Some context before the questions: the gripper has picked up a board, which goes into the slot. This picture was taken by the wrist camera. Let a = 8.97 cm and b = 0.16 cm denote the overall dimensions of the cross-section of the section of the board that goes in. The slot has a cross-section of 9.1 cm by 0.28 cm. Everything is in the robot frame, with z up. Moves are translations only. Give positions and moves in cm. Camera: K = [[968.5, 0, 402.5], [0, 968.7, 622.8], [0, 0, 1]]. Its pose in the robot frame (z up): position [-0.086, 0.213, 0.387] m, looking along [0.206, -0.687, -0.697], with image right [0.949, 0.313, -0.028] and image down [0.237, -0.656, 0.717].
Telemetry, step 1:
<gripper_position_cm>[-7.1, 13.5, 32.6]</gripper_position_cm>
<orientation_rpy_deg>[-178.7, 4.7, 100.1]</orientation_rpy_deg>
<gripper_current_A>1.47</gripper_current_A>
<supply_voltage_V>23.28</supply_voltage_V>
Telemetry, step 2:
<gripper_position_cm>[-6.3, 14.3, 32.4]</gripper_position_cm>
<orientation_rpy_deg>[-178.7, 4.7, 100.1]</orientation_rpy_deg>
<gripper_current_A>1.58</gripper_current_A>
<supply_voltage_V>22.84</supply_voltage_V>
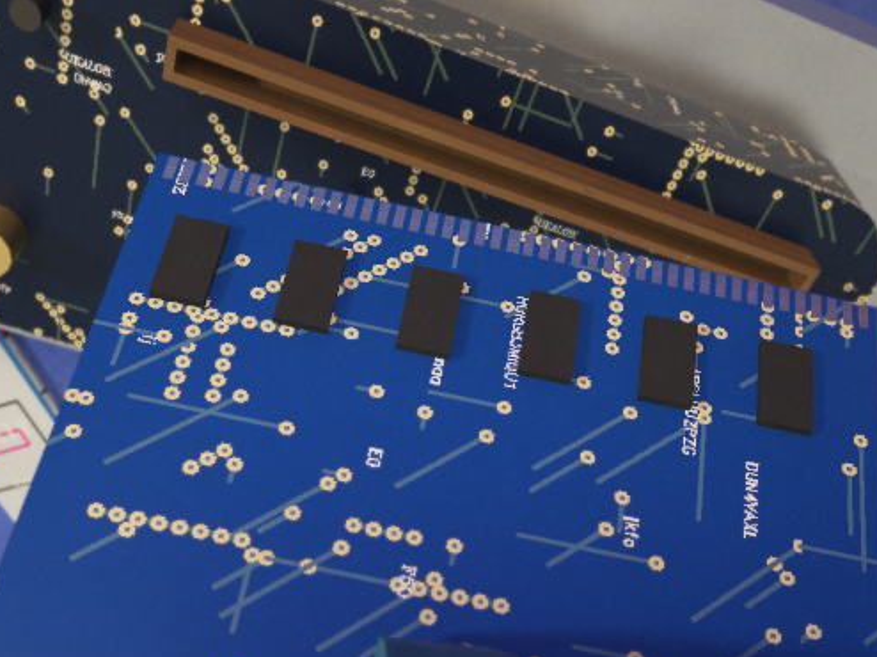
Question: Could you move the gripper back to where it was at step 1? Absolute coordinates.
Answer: [-7.1, 13.5, 32.6]
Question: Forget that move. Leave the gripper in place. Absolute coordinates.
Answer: [-6.3, 14.3, 32.4]
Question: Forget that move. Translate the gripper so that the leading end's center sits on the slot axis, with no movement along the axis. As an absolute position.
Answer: [-6.3, 14.3, 32.4]
